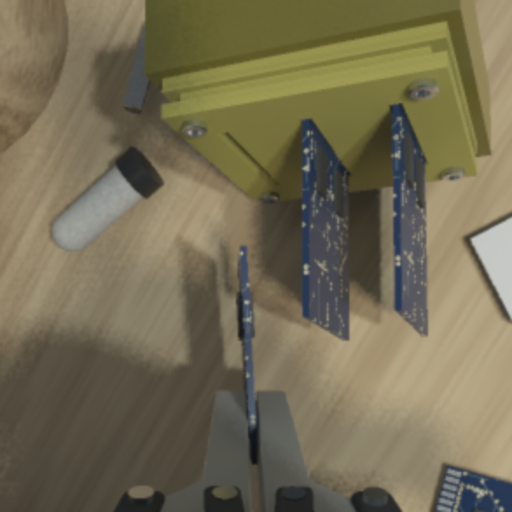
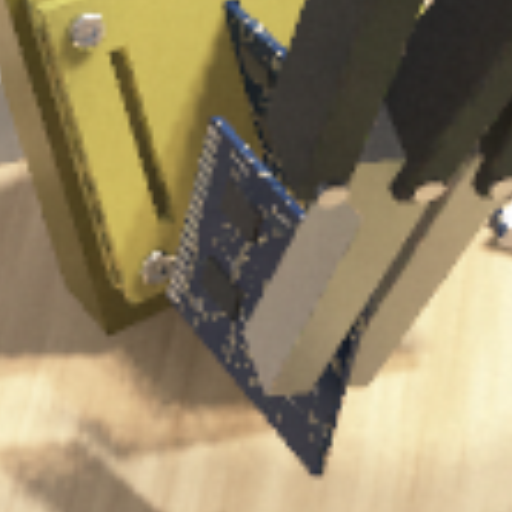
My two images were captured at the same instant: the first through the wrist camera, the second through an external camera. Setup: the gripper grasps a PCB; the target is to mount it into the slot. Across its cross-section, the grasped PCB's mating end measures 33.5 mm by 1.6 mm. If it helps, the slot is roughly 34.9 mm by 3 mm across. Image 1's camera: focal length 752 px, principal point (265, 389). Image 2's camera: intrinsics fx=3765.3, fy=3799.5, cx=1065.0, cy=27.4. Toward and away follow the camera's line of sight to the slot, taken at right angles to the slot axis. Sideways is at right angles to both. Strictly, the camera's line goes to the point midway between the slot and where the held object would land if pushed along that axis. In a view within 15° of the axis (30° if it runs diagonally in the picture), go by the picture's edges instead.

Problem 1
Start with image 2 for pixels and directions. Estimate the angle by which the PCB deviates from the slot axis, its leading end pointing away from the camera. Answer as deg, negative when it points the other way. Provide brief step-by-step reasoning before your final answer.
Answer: Leading end at (192, 206)
50 mm back along its center line: (343, 385)
If it were straight, that would be at (332, 352)
The difference has a component of 33.7 px farther from the camera
At about 5.19 px/mm, that's 33.7 / 5.19 = 6.5 mm
Its tail end leans asin(6.5 / 50) = 7° that way, so its leading end points closer to the camera
=> -7

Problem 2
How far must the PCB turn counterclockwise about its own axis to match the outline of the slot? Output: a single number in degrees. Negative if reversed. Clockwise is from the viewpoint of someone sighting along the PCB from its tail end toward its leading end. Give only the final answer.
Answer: 24
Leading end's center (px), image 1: (241, 256)
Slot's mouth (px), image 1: (250, 161)
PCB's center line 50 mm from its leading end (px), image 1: (252, 456)
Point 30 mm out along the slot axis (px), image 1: (249, 278)
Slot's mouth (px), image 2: (142, 137)
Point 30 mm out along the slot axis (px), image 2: (220, 218)
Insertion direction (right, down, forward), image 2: [-0.58, -0.40, 0.71]
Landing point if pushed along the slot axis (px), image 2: (130, 141)
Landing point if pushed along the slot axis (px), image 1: (242, 162)

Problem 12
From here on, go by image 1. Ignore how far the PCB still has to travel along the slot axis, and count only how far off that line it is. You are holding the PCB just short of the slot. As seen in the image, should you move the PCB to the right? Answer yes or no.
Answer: Yes

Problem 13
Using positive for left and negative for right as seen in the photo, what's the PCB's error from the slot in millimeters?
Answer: +2.1 mm
